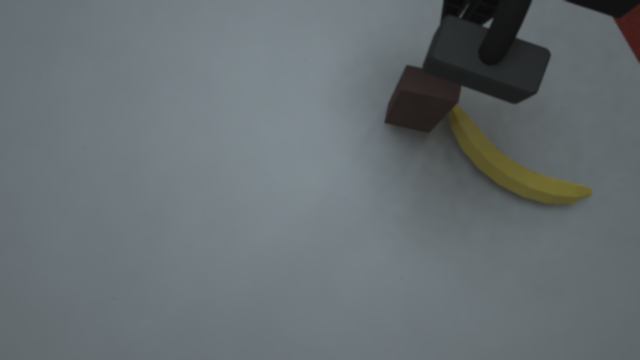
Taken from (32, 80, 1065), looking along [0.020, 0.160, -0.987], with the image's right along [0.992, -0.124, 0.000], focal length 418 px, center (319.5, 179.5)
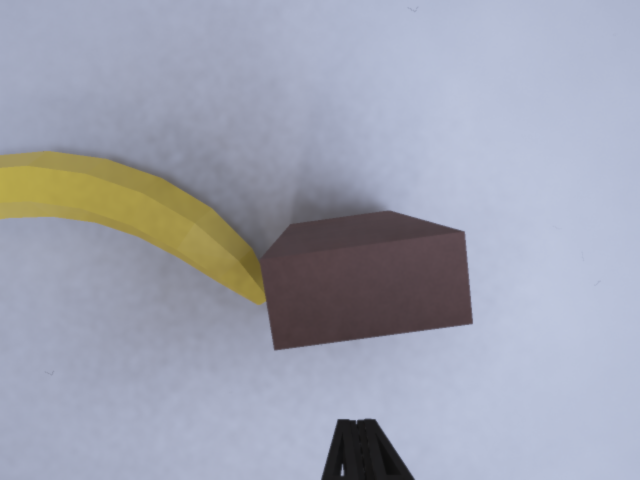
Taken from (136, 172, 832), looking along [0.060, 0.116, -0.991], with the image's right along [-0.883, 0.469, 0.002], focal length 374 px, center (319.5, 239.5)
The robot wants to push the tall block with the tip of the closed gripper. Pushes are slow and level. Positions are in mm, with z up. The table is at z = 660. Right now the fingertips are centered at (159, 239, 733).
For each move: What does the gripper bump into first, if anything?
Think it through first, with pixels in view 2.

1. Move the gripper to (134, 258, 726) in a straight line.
Path of the gripper's tip: (356, 432) to (453, 434)
Height above the table: 73 mm to 66 mm
Nothing is in the way.
Answer: Nothing
